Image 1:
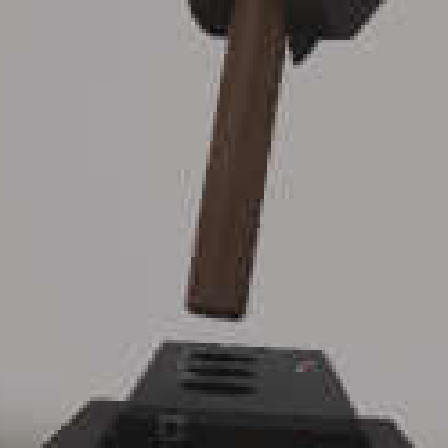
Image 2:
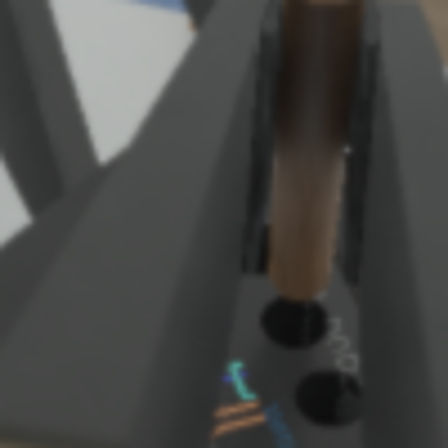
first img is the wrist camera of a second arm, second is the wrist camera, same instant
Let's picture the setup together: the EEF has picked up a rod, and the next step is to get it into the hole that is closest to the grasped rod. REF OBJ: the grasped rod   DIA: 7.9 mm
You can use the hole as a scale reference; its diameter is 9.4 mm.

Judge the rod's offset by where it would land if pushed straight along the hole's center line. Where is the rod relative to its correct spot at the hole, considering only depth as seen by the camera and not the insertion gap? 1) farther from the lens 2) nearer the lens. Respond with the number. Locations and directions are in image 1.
2
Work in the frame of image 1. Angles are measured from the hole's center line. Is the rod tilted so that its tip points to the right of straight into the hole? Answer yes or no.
no
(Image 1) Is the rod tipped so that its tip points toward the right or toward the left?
Its tip points toward the left.
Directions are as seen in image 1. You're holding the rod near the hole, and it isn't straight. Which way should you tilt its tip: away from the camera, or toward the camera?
away
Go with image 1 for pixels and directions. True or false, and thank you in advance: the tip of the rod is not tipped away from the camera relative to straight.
True
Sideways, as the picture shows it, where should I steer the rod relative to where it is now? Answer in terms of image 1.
Further right
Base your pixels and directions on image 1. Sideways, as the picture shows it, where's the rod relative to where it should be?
Too far left
